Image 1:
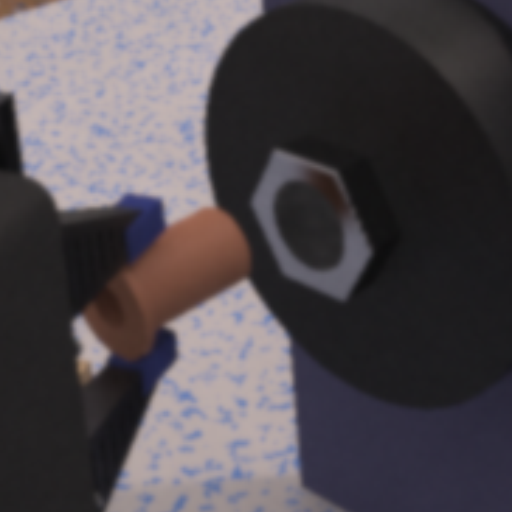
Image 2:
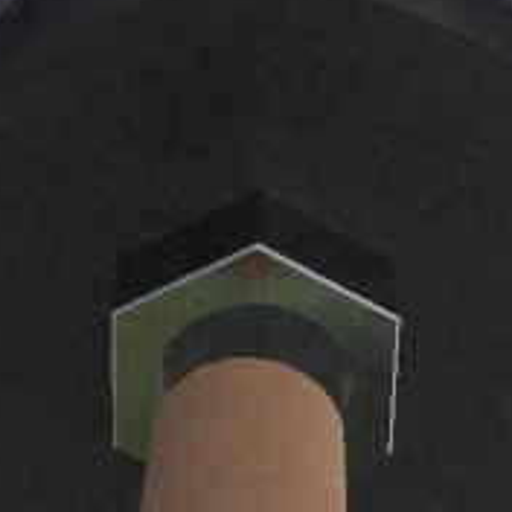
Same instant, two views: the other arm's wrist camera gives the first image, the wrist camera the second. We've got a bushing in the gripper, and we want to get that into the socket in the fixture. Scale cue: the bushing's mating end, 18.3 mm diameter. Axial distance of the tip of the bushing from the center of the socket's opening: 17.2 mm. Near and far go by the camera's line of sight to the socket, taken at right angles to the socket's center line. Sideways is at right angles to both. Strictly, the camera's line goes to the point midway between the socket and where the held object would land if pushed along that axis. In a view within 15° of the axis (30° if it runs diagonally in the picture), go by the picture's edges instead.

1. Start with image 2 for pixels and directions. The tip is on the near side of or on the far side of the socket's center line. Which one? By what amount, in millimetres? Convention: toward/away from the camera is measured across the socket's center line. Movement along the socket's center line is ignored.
Near side, 9.6 mm
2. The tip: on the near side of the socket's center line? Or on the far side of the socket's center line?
Near side
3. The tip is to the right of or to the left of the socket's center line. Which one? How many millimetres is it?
Left, 0.4 mm
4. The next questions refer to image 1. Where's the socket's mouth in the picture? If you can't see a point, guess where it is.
[308, 226]
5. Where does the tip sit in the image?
[222, 244]
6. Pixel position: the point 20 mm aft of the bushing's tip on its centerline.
[151, 283]
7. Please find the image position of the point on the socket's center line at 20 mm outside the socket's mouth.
[243, 262]
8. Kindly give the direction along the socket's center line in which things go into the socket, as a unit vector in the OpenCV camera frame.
[0.71, -0.36, 0.60]
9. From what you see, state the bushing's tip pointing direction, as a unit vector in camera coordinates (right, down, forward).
[0.73, -0.37, 0.58]
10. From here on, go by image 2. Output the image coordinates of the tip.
[248, 438]
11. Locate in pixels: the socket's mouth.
[254, 386]
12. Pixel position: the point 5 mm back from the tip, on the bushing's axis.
[246, 481]
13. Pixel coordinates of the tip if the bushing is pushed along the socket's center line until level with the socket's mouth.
[252, 314]
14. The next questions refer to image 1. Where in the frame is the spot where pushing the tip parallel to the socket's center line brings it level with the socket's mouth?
[277, 215]
